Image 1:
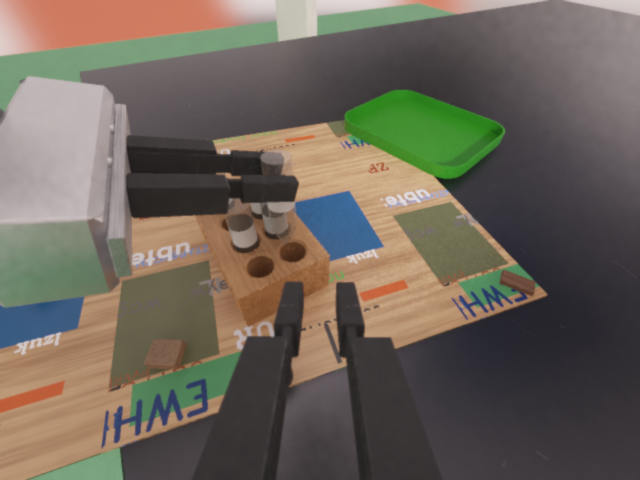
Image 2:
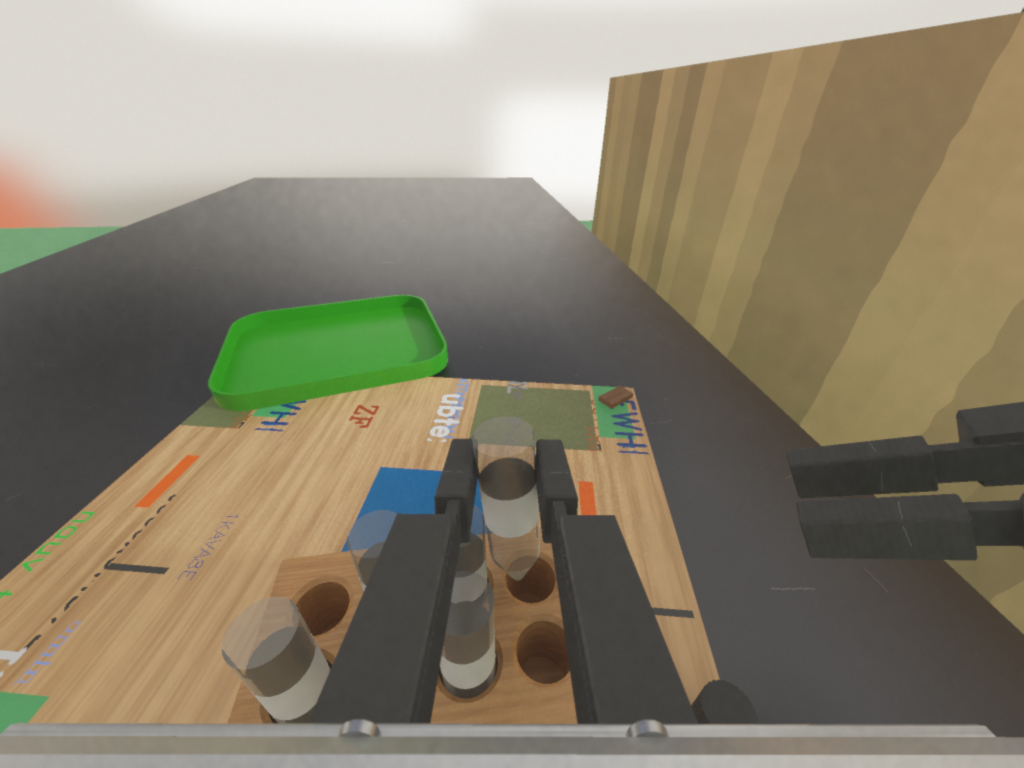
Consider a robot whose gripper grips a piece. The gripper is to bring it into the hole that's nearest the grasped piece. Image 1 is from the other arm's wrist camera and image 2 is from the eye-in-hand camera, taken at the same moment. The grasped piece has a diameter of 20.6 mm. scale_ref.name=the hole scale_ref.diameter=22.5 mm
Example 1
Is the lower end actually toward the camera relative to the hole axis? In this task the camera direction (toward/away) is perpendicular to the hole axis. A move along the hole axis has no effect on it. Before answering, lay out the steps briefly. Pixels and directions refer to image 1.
Image 1: lower end at (285, 241), hole at (292, 250)
Image 2: lower end at (517, 574), hole at (530, 575)
Let g be the gap along the axis, d the offset away from image 1's camera, and s the offset to the right in image 1
s ≈ -4.7 mm
In image 1 it looks 7.9 mm out along the axis: 0.64 g + 0.77 d + 0.01 s = 7.9
In image 2 it looks -5.5 mm across the axis (right is positive): -0.99 d + 0.14 s = -5.5
Solving: g = 6.5 mm, d = 4.9 mm
Final answer: no

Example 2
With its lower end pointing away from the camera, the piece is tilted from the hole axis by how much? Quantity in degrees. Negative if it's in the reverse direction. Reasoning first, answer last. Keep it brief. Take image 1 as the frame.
Lower end at (285, 241)
50 mm back along its center line: (280, 192)
If it were straight, that would be at (280, 195)
The difference has a component of 3.9 px away from the camera
At about 0.88 px/mm, that's 3.9 / 0.88 = 4.4 mm
Its upper end leans asin(4.4 / 50) = 5° that way, so its lower end points toward the camera
Final answer: -5

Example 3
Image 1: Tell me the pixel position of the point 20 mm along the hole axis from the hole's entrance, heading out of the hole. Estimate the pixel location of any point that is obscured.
(290, 234)

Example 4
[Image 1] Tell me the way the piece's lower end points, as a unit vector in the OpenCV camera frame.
[0.00, 0.72, 0.69]

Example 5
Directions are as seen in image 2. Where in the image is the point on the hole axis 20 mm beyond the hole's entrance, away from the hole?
(532, 549)

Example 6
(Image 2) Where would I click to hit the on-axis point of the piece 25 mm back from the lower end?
(513, 538)

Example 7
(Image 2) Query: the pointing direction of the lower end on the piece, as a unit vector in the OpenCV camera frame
[0.07, 0.84, 0.54]

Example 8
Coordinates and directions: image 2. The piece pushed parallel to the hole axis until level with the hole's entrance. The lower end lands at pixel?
(517, 582)

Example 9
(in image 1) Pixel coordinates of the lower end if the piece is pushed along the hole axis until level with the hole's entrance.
(286, 246)

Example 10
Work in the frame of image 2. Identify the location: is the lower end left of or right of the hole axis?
left

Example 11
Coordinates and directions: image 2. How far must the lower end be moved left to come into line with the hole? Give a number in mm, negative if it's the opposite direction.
-5.7
